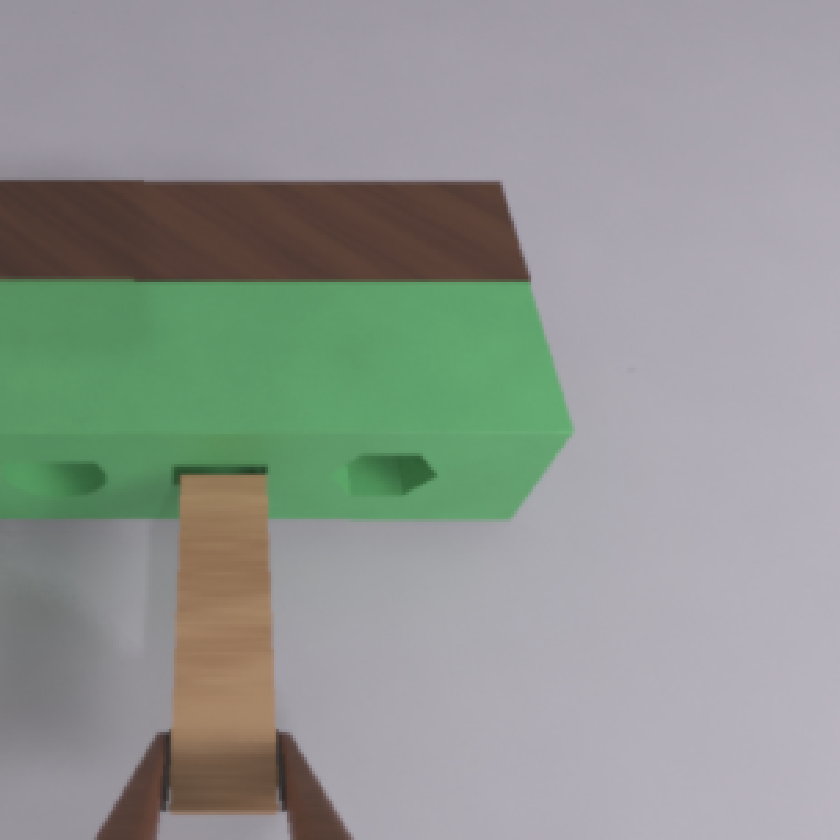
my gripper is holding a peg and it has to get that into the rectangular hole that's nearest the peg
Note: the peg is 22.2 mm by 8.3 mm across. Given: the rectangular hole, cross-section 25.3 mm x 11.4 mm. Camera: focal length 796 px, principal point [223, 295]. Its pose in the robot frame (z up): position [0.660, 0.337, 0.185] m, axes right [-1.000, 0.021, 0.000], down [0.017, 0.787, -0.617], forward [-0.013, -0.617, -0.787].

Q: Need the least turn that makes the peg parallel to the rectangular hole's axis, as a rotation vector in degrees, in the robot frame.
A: [0, 0, 0]
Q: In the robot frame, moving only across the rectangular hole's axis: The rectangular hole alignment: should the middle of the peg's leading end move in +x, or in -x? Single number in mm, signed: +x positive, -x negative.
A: +1
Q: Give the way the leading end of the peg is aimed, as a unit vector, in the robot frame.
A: [-0.02, -1.00, 0.00]
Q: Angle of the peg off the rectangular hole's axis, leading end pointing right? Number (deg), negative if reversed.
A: 0
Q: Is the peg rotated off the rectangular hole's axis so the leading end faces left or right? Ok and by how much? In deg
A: 0°
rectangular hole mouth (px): [219, 475]
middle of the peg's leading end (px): [223, 482]
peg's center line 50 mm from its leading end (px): [223, 689]
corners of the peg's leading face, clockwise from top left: [181, 475], [266, 475], [265, 488], [182, 488]
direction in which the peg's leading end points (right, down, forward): [0.00, -0.79, 0.62]
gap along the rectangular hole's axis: 2 mm
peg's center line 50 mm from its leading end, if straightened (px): [223, 689]
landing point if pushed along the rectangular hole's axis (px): [223, 474]
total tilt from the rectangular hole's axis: 0°
